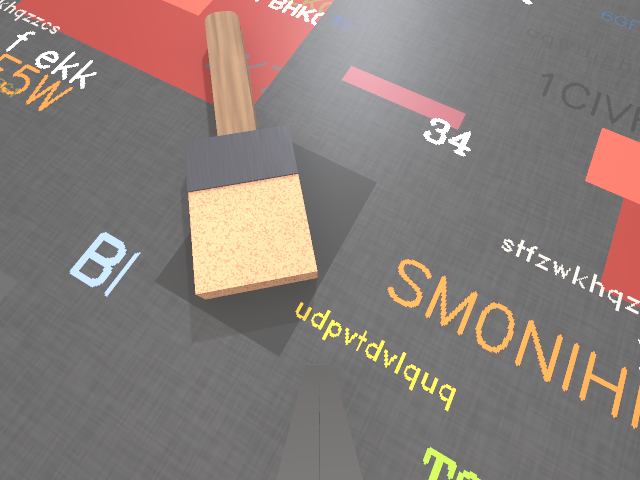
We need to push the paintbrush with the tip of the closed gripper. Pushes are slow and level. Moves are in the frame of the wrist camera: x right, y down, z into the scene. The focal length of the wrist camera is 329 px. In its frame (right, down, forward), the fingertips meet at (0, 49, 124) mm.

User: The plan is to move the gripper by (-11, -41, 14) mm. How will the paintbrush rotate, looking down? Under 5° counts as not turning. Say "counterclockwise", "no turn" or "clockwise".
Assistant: no turn

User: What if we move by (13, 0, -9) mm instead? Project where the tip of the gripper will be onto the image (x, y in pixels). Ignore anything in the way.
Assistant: (355, 379)

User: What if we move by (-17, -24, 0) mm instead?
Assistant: (273, 304)

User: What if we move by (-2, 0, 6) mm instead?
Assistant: (315, 362)

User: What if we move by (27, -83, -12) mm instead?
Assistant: (398, 139)

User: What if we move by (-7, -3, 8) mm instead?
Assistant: (302, 352)
